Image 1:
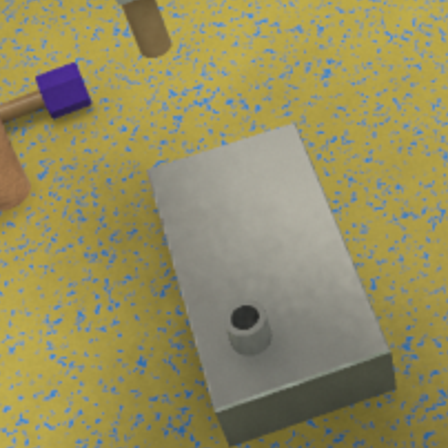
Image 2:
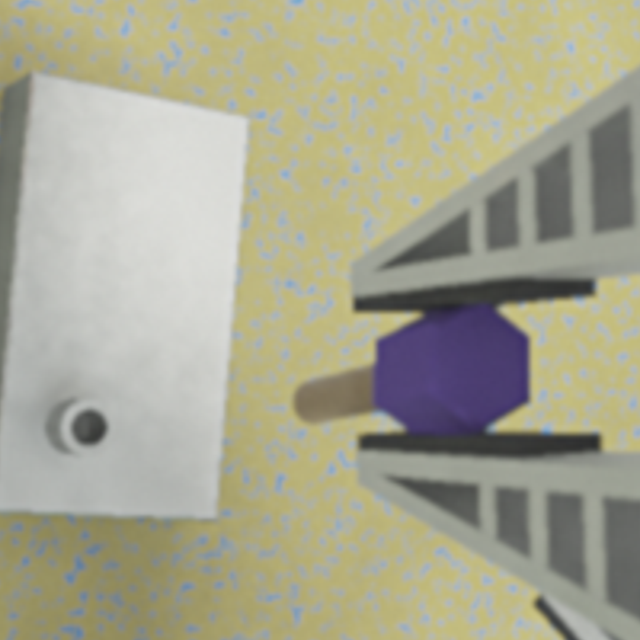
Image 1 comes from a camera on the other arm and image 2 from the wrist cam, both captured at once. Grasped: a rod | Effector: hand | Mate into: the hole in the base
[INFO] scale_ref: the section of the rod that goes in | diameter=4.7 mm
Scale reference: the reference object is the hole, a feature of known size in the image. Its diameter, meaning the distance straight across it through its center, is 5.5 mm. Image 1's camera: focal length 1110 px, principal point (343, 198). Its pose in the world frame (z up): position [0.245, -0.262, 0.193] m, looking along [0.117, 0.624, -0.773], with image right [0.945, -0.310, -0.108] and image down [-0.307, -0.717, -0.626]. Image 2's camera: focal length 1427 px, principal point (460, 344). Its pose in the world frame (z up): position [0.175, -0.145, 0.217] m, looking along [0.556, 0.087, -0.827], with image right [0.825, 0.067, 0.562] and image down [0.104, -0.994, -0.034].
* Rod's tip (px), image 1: (156, 49)
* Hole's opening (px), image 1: (244, 317)
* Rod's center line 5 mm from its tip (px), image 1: (145, 21)
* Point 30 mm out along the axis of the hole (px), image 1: (212, 218)
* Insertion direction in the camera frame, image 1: [0.11, 0.63, 0.77]
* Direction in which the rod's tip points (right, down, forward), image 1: [0.18, 0.68, 0.71]
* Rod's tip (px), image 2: (311, 402)
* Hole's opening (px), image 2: (89, 427)
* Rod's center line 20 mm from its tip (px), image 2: (407, 380)
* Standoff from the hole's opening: 65 mm
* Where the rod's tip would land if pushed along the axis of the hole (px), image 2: (90, 403)
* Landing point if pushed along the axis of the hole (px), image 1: (239, 303)
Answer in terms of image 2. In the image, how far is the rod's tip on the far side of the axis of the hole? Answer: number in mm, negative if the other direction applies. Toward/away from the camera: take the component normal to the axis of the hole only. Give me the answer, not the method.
0
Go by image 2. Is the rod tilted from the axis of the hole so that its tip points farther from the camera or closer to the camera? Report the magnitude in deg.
2° farther
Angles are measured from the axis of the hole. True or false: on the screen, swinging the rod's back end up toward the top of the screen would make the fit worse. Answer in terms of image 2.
True
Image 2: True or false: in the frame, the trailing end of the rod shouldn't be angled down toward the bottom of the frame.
False
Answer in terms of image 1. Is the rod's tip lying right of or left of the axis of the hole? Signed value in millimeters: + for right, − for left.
0
